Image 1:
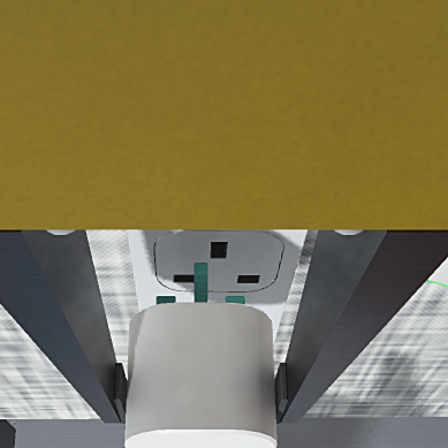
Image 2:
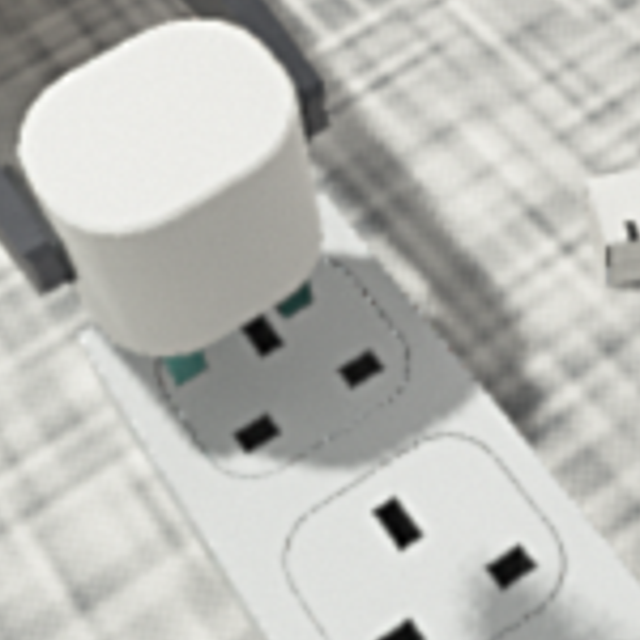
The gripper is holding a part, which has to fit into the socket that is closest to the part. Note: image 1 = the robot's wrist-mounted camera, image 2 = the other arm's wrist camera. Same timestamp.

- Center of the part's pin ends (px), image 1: [200, 282]
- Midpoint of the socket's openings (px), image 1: [217, 263]
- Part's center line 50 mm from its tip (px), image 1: [200, 438]
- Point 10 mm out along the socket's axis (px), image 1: [217, 290]
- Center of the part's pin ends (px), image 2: [214, 301]
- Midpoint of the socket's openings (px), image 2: [281, 363]
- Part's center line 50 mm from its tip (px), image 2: [161, 133]
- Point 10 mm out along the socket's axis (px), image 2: [274, 334]
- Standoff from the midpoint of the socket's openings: 13.4 mm
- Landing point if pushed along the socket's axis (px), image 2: [226, 339]
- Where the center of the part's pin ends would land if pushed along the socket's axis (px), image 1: [200, 244]
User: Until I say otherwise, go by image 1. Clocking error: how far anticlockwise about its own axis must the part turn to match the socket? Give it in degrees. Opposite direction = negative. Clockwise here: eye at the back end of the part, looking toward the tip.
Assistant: -1
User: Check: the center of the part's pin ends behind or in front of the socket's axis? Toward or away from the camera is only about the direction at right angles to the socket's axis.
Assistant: In front
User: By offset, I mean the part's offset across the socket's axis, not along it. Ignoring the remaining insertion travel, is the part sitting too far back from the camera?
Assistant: No.
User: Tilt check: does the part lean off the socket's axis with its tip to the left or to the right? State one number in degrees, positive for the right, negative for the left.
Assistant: 0
